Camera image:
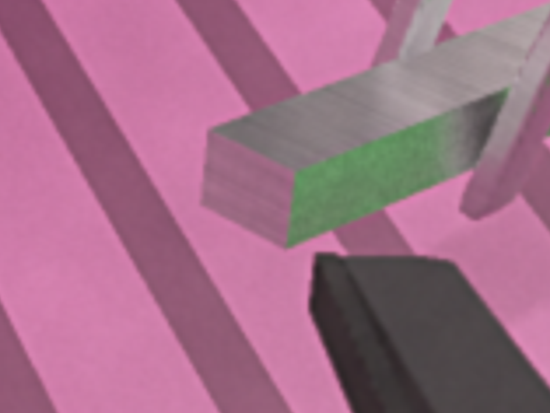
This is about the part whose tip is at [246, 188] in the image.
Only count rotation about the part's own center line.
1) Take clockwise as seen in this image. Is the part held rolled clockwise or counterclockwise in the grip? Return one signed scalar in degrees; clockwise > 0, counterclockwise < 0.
-13.8

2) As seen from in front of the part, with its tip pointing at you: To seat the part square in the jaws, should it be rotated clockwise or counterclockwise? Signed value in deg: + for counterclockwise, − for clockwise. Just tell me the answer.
-13.8
